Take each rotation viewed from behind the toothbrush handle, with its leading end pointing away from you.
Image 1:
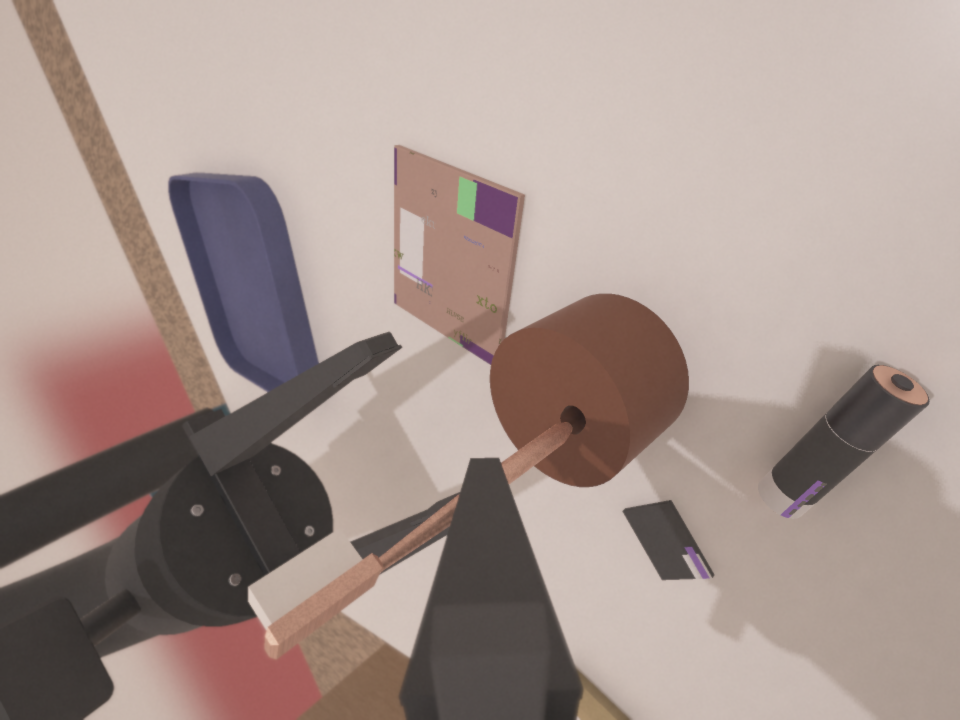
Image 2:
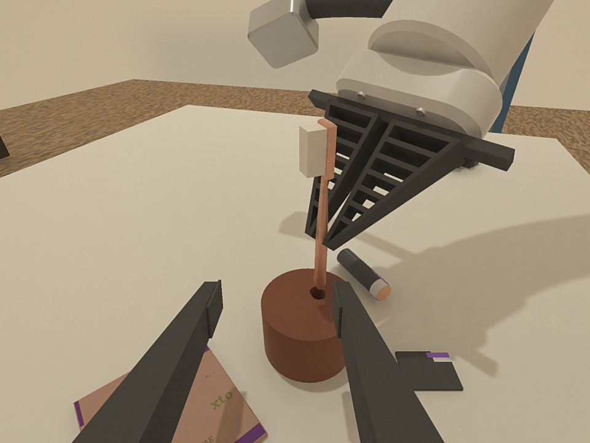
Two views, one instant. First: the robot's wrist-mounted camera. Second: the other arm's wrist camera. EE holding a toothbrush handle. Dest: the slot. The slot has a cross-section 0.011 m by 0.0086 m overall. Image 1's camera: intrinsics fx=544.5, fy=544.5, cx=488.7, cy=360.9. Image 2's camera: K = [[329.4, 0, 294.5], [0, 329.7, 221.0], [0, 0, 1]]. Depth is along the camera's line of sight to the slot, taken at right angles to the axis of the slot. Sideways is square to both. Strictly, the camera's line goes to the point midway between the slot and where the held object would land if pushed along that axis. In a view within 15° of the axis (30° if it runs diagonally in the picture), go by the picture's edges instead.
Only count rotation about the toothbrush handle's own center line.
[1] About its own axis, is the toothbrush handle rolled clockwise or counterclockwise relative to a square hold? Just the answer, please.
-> clockwise
